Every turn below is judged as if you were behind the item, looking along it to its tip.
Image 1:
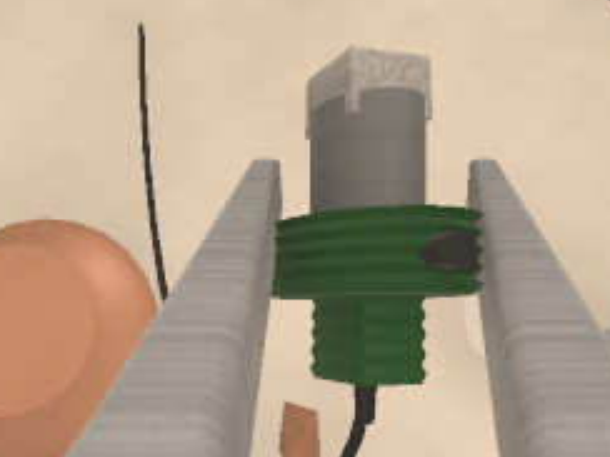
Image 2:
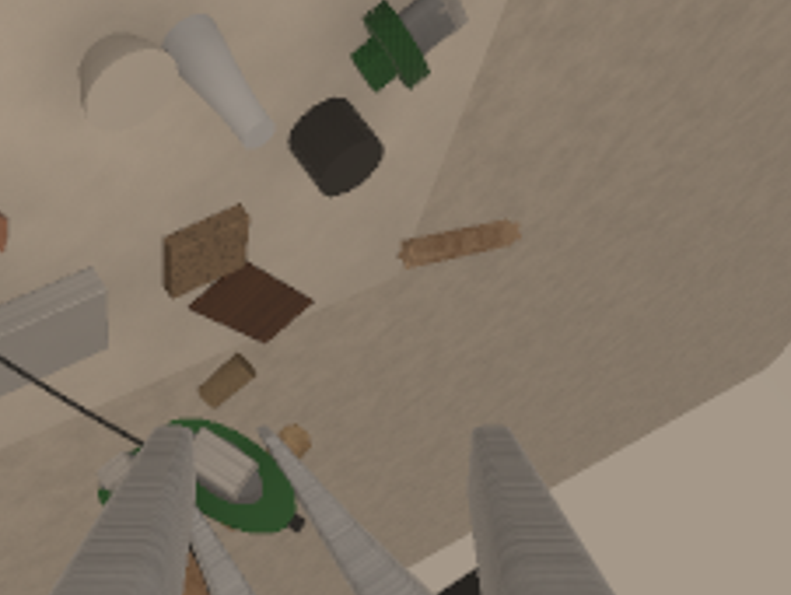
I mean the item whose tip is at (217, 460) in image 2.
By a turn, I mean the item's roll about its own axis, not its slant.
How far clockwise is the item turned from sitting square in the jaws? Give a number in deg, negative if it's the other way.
23
